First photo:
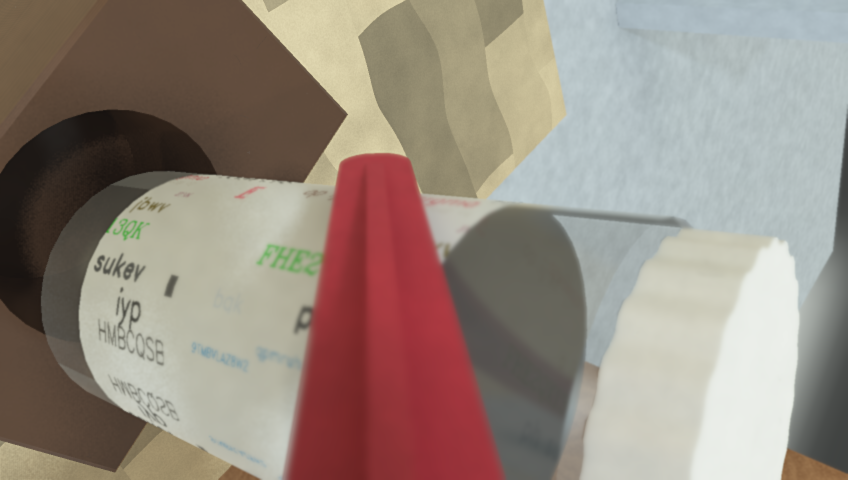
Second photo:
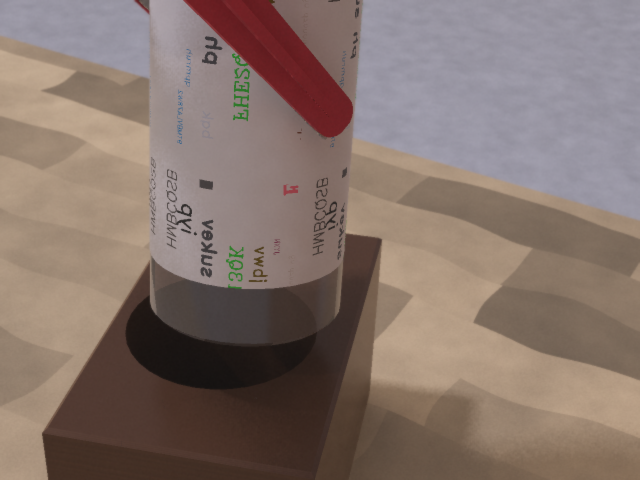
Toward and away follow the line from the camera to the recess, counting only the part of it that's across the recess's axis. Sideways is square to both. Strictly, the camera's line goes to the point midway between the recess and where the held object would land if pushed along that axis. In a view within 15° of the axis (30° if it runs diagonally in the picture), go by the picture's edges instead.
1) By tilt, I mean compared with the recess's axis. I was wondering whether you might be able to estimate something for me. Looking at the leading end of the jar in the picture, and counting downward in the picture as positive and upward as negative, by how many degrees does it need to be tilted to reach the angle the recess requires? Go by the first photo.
-9.6°
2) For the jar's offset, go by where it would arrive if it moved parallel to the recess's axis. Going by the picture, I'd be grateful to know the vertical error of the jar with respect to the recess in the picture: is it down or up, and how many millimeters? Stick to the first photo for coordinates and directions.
Down, 7 mm
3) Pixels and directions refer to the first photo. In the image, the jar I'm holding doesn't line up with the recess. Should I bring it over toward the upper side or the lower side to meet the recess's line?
upper
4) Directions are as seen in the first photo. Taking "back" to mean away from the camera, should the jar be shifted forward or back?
forward
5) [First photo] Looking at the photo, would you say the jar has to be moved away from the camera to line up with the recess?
No
